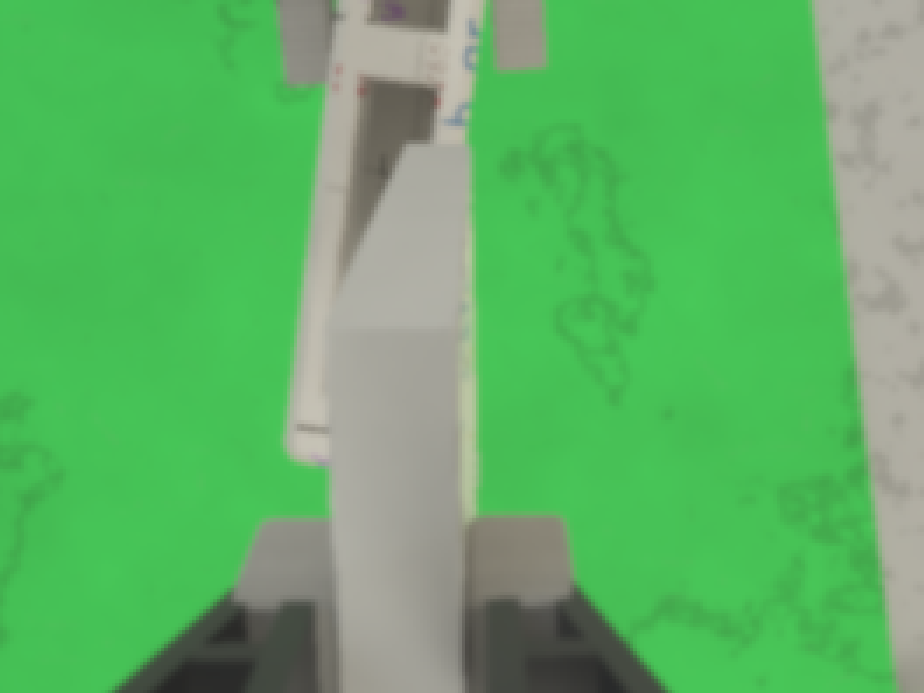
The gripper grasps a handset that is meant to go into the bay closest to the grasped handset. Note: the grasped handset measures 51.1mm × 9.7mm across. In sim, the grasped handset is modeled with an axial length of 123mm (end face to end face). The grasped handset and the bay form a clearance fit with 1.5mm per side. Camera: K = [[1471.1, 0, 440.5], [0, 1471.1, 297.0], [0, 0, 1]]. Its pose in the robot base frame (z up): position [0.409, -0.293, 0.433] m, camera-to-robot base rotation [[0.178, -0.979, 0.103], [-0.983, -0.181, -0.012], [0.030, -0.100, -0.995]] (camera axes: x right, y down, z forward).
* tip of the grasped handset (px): (442, 305)
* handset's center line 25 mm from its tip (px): (438, 343)
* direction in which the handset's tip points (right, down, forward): [0.03, -0.21, 0.98]

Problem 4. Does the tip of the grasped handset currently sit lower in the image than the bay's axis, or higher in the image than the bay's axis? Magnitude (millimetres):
lower, 7 mm

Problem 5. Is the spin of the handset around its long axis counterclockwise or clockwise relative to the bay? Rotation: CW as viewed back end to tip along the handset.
counterclockwise

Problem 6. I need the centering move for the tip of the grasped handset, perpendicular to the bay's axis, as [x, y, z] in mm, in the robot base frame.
[4.8, 11.9, 1.6]
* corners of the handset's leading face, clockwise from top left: (406, 144), (469, 142), (477, 460), (417, 461)
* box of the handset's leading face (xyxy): [406, 142, 477, 461]

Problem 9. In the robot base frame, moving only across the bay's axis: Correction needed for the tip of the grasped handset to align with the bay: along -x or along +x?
+x

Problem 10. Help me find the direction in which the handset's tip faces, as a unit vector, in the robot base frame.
[0.31, 0.00, -0.95]

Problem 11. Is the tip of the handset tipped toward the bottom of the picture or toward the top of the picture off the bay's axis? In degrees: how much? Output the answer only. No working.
0.0°
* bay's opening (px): (380, 243)

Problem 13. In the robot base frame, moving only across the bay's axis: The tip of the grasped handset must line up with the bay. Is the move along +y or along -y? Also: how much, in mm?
+y, 12 mm
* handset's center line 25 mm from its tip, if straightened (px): (438, 343)
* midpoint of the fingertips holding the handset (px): (413, 571)

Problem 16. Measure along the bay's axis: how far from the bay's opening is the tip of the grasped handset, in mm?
Hard to tell when looking along the axis: about 9 to 34 mm. A side view would help.
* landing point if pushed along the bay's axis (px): (445, 285)
